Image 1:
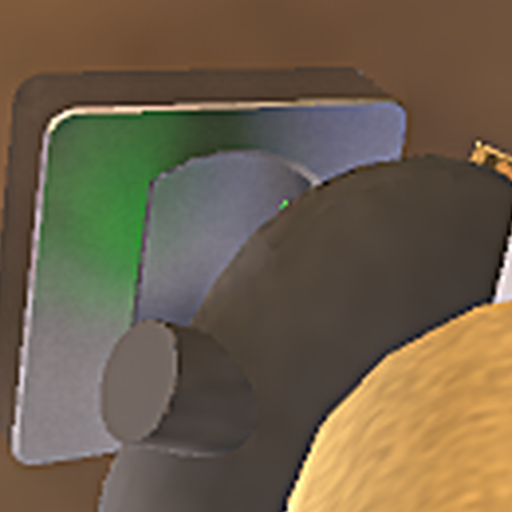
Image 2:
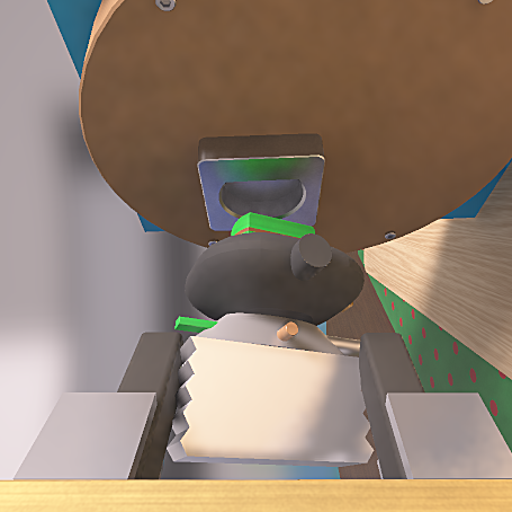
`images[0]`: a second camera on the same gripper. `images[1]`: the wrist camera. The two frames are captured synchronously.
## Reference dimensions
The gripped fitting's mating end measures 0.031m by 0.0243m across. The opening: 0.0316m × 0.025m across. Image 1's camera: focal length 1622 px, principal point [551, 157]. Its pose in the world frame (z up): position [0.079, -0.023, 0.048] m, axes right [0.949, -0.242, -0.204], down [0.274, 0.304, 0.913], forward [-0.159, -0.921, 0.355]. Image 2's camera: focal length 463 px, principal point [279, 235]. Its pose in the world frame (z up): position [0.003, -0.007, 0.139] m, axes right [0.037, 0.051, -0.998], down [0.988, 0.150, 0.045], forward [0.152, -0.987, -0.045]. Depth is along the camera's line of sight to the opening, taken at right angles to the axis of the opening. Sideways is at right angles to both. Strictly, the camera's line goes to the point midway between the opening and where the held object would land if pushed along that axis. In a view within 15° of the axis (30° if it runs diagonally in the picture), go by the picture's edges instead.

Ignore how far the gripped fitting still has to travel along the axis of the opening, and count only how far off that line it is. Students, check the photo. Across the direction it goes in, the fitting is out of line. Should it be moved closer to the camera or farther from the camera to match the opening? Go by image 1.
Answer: Farther

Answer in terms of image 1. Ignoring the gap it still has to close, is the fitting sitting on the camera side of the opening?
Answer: Yes

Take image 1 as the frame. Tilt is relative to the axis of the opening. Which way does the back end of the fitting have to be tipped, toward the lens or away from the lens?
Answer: Toward the lens

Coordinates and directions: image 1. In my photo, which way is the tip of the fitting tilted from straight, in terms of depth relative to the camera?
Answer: Toward the camera

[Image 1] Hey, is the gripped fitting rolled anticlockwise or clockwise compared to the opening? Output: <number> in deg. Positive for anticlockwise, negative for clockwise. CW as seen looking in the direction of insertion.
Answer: -22

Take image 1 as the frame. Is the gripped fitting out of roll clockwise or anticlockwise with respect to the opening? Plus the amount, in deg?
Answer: clockwise, 22 degrees

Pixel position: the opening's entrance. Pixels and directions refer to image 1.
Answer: [218, 280]

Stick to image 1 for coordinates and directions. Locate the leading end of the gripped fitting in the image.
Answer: [288, 311]

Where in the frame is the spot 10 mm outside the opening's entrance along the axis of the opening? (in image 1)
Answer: [253, 320]

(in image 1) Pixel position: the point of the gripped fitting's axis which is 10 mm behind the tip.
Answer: [331, 360]

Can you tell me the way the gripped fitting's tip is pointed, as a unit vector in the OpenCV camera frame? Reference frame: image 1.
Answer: [-0.57, -0.46, 0.68]

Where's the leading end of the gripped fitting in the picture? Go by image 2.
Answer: [273, 230]

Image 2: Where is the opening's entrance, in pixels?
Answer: [262, 197]

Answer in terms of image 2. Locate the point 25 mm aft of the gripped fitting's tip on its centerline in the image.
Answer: [273, 293]

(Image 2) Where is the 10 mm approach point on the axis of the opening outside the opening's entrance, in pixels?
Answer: [263, 218]

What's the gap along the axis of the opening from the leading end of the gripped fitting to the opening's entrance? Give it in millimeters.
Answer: 14.4 mm

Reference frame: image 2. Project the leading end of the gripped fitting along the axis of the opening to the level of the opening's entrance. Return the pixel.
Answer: [271, 199]

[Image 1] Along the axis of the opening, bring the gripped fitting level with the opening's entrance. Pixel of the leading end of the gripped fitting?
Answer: [234, 253]
